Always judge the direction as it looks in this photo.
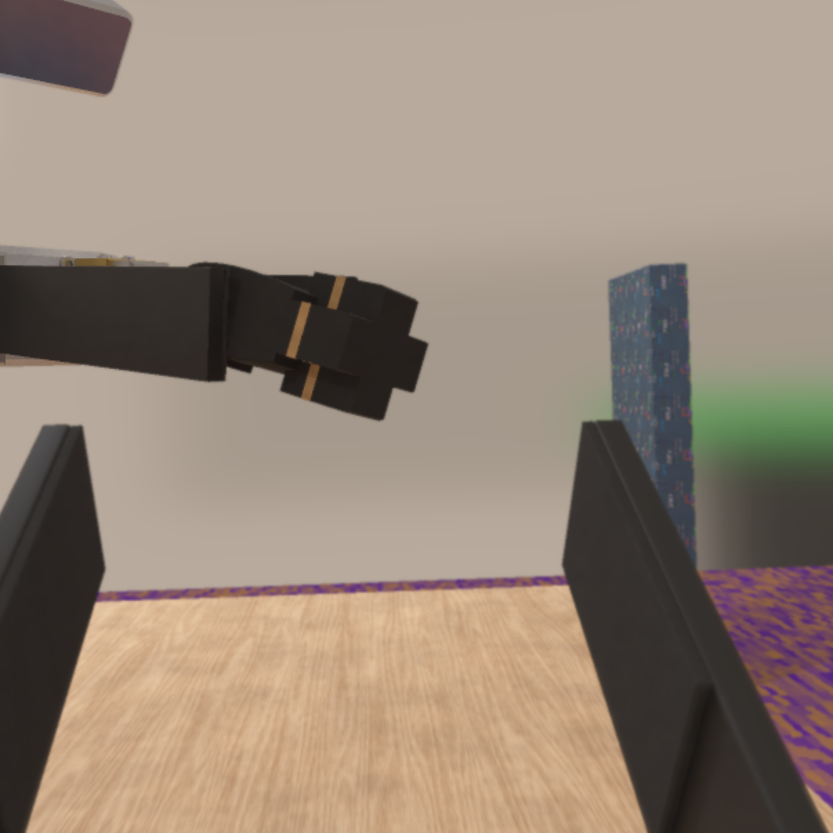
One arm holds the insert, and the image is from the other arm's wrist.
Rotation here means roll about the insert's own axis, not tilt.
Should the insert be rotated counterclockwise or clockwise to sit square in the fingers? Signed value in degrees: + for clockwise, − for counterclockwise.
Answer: -13.0
